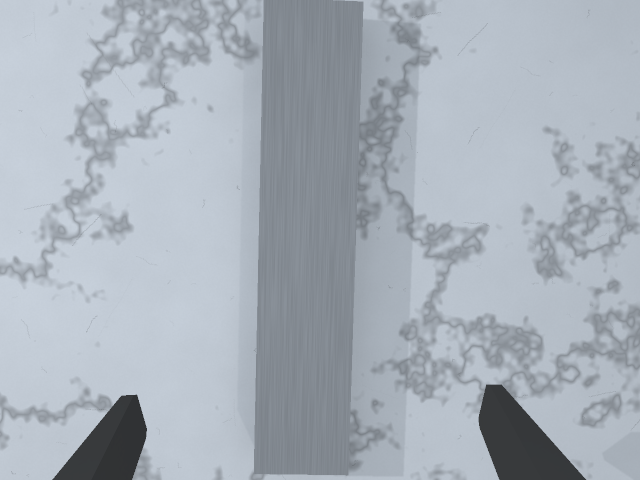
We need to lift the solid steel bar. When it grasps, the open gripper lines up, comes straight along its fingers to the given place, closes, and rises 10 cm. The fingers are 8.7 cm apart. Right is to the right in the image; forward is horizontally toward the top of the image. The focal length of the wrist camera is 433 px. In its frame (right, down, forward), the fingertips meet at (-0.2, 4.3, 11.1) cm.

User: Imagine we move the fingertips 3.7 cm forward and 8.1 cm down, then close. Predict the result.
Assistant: It's held firmly, and lifts cleanly.

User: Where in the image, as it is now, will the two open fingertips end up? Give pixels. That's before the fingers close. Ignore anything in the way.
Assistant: (212, 245) and (410, 241)
